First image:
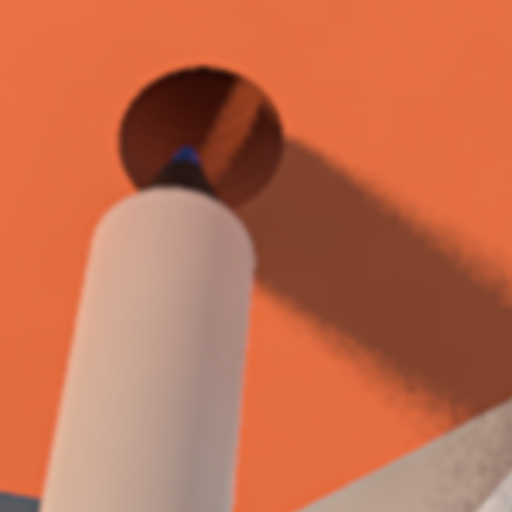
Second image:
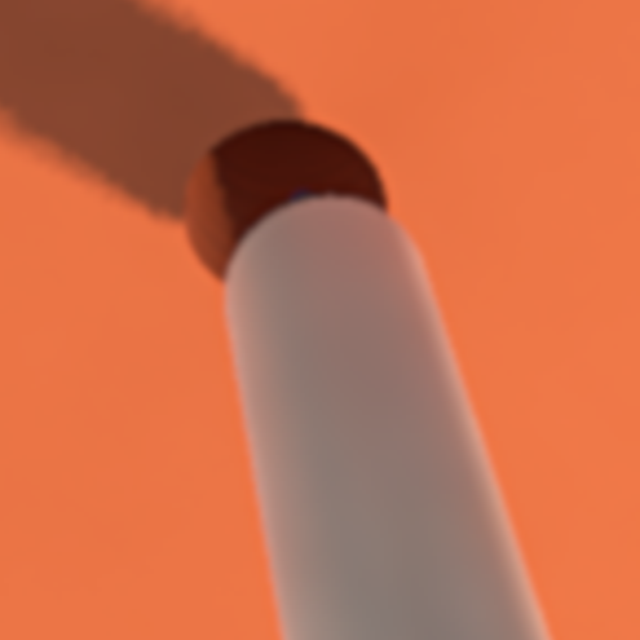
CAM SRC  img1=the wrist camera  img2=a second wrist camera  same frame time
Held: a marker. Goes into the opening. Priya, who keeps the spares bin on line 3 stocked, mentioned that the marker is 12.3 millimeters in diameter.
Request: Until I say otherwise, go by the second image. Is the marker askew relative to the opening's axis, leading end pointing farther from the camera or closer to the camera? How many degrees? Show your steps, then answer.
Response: If it were straight, the marker would be seen about 28° from end-on
It's seen about 22° from end-on
Its tail end leans 28 - 22 = 6° closer to the camera, so its leading end points farther from the camera
Answer: farther, 6°
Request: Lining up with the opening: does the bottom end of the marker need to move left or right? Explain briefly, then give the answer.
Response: Leading end at [302, 200], opening at [285, 211]
Gap along the axis ≈ 0.2 mm
Pushed straight in, it lands at [302, 198]
Its miss has a component of 16.2 px right
Scale that way ≈ 15.21 px/mm
Offset = 16.2 / 15.21 = 1.1 mm
Answer: left
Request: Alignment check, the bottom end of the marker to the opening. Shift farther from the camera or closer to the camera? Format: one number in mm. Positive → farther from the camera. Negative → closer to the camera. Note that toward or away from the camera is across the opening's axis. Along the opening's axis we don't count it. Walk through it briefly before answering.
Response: The second image: leading end at [302, 200], opening at [285, 211]
The first image: leading end at [186, 152], opening at [200, 141]
Let g be the gap along the axis, d the offset away from the second image's camera, and s the offset to the right in the second image
s ≈ 1.1 mm
In the second image it looks -0.7 mm out along the axis: 0.47 g + 0.88 d = -0.7
In the first image it looks 0.8 mm out along the axis: 0.44 g - 0.89 d - 0.14 s = 0.8
Solving: g = 0.3 mm, d = -0.9 mm
Answer: 0.9
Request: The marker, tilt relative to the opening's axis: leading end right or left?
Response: left
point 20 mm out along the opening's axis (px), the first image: [211, 260]
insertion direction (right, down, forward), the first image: [0.03, -0.42, 0.91]
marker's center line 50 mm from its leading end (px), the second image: [395, 567]
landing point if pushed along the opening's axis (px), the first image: [186, 151]
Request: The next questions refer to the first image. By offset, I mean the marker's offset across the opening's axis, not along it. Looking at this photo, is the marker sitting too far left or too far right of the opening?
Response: It's sitting too far left.
